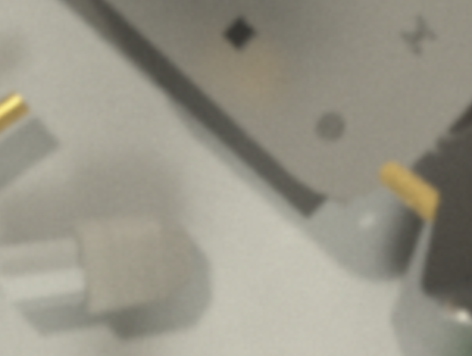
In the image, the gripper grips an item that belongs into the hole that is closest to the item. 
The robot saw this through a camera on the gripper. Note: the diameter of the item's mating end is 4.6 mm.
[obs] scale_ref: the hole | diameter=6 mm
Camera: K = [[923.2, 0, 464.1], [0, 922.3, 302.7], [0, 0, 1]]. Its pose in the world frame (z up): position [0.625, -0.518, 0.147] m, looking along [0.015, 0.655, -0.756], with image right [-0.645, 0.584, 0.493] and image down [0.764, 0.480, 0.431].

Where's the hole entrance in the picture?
[330, 126]
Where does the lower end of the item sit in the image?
[390, 174]
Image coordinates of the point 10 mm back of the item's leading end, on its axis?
[416, 194]
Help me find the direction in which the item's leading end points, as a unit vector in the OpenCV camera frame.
[-0.49, -0.43, 0.76]
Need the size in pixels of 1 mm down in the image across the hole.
4.9
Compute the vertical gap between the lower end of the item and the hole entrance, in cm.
2.82 cm
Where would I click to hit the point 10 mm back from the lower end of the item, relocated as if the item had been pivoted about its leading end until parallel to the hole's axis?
[416, 193]
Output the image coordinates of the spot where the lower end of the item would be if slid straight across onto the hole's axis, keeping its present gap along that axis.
[392, 173]
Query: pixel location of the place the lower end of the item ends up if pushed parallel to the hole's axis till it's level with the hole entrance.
[329, 127]
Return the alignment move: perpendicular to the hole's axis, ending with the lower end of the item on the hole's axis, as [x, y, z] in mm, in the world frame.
[-0.4, 0.1, 0.0]
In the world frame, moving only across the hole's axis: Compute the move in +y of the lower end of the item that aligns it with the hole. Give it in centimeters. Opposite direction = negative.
0.01
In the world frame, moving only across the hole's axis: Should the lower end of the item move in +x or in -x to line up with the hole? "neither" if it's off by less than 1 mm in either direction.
neither
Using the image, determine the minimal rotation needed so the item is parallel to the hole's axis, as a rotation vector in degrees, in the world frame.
[0, 0, 0]
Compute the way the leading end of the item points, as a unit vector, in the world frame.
[0.00, 0.00, -1.00]
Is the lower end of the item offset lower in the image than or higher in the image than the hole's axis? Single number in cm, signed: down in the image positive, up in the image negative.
0.02
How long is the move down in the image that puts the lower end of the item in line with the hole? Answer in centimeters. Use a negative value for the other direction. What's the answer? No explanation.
-0.02
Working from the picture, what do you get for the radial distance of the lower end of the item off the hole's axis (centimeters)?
0.04 cm
